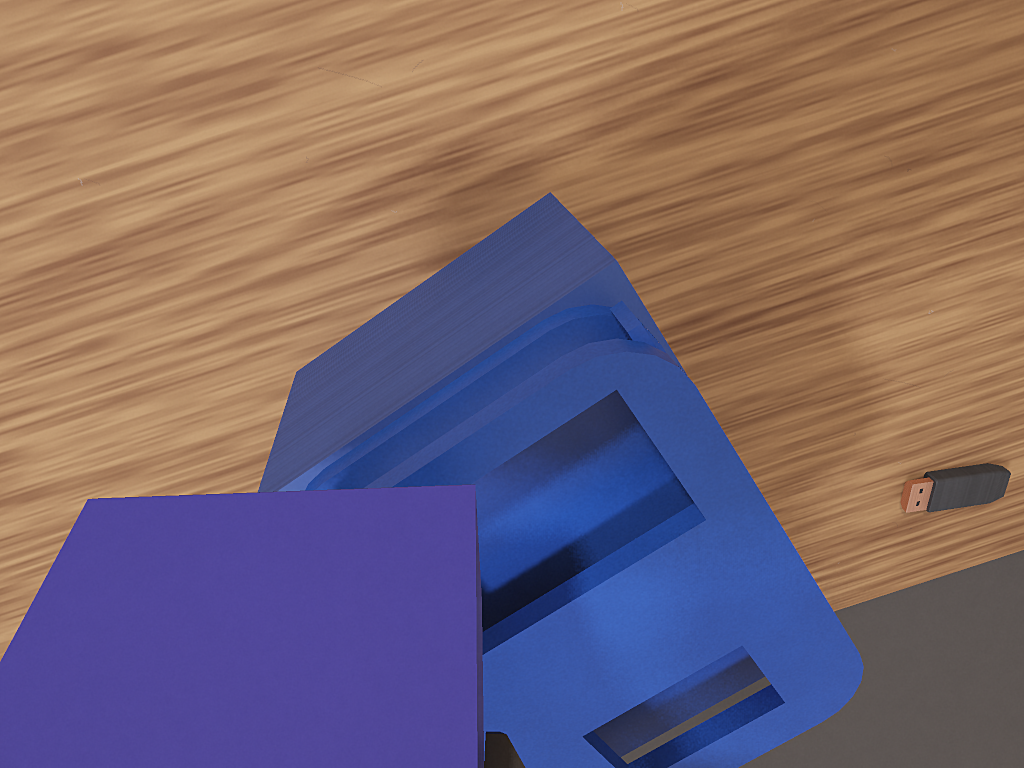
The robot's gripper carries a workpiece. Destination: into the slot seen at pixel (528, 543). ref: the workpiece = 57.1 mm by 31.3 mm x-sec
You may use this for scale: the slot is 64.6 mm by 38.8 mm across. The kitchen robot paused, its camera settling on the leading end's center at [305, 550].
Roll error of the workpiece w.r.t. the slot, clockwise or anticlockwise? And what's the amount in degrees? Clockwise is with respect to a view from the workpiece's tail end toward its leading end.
Clockwise, 32.3 degrees

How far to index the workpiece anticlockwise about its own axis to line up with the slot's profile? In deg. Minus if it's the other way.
32.3

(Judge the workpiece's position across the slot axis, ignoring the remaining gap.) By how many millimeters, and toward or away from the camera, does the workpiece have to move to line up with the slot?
15.7 mm away from the camera.

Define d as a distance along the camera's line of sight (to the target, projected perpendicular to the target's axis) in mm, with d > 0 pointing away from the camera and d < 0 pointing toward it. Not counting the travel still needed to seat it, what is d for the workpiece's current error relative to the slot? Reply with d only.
-15.7

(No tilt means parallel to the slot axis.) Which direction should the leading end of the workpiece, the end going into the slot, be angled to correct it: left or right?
left

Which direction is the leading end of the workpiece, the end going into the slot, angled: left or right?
right

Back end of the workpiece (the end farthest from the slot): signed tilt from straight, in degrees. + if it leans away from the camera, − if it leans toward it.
14.6°

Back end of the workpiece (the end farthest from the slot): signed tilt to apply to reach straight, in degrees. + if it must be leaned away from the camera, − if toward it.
-14.6°

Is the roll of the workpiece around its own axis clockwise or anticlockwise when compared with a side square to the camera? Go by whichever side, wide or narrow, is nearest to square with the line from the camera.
Anticlockwise

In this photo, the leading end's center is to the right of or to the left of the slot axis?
Left

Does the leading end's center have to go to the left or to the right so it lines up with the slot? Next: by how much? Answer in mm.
Right, 40.2 mm
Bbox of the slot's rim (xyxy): [339, 389, 706, 671]
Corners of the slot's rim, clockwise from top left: [339, 569], [616, 389], [706, 519], [455, 671]
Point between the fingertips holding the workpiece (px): [265, 741]
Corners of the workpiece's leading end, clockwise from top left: [96, 498], [471, 484], [477, 593], [163, 606]
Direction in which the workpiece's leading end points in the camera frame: [-0.05, -0.65, 0.76]
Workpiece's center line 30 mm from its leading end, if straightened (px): [274, 708]
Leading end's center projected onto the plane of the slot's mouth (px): [315, 494]
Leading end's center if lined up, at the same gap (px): [542, 599]
